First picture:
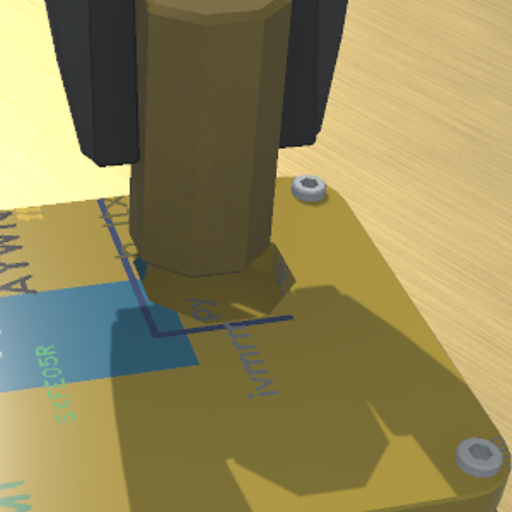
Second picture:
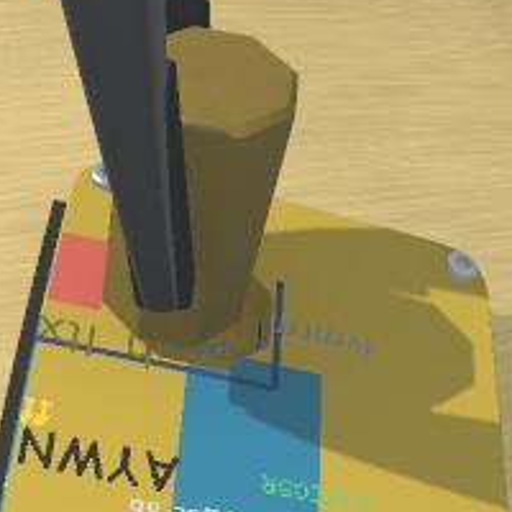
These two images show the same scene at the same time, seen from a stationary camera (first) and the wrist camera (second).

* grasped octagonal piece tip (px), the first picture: (198, 244)
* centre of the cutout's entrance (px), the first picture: (213, 271)
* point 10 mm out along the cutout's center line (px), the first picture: (219, 219)
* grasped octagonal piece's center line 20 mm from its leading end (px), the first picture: (204, 129)
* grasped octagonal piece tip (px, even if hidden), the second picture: (173, 294)
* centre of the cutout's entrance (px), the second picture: (198, 302)
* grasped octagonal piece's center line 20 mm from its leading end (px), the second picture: (191, 199)
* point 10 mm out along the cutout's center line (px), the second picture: (215, 260)
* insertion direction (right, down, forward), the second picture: [-0.32, 0.48, 0.82]
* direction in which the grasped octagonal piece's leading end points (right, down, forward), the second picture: [-0.22, 0.50, 0.84]
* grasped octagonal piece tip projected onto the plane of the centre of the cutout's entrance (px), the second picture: (170, 303)
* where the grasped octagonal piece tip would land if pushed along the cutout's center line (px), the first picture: (197, 255)
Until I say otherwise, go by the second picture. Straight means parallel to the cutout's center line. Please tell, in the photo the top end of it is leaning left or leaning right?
left
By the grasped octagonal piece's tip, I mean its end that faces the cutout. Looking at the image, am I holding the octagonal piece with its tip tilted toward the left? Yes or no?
No
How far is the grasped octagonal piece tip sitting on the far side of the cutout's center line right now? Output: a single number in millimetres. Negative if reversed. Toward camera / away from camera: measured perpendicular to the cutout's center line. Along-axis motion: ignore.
-2.1
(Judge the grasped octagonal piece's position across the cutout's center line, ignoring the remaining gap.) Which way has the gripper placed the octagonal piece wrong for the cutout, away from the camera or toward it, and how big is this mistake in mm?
Toward the camera, 2.1 mm.
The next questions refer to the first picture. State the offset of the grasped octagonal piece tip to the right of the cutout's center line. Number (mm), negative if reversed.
-2.8
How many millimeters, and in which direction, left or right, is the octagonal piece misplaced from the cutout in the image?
2.8 mm, left
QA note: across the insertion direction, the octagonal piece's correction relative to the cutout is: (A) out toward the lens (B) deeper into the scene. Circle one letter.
A
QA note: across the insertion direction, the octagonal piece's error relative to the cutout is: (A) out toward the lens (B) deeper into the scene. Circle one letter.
B
